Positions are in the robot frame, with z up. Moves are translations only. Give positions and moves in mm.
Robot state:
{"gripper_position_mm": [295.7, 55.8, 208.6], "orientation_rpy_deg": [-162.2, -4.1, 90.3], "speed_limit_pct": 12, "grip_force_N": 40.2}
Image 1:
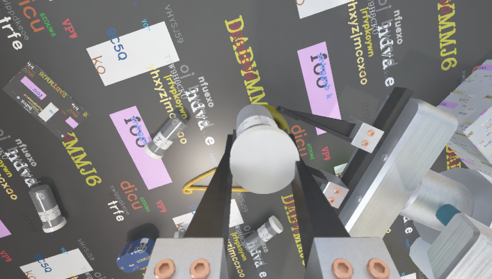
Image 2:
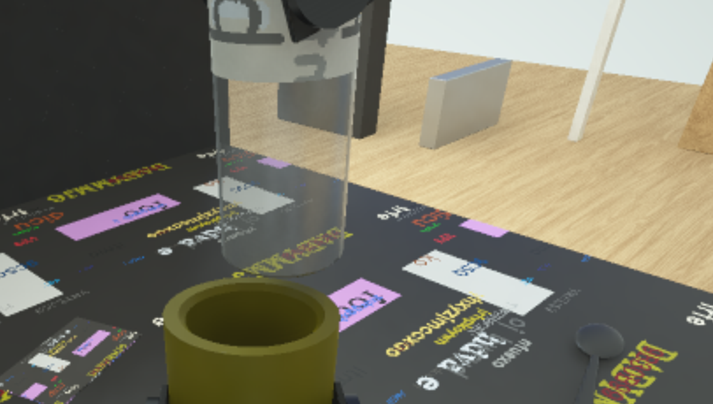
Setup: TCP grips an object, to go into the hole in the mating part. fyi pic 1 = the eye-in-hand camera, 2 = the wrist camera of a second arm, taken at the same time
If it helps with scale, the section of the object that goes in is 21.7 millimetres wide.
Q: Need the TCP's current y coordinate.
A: 55.8 mm
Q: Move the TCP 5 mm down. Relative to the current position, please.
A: [0.0, 0.0, -5.0]
